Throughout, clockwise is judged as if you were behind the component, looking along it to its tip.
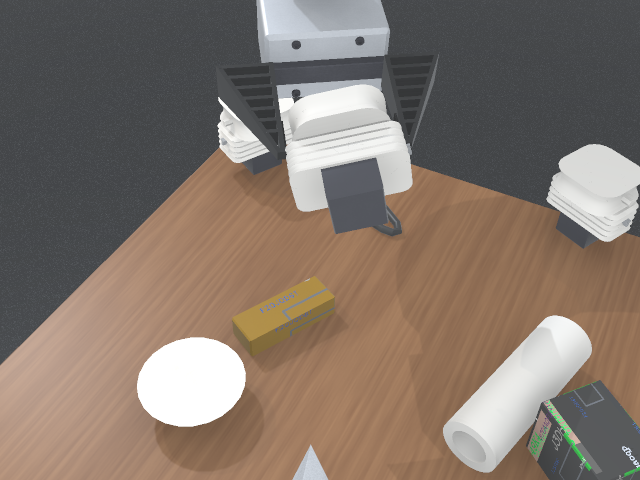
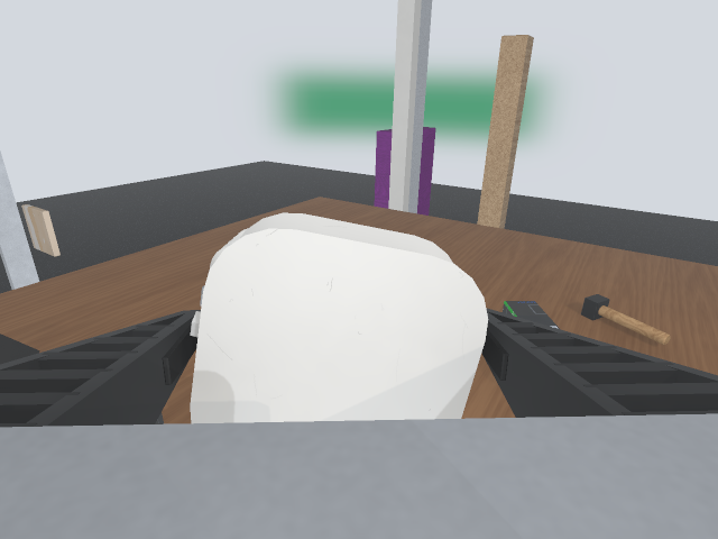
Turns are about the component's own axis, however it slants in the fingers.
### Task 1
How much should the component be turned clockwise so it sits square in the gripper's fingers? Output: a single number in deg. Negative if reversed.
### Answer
-11
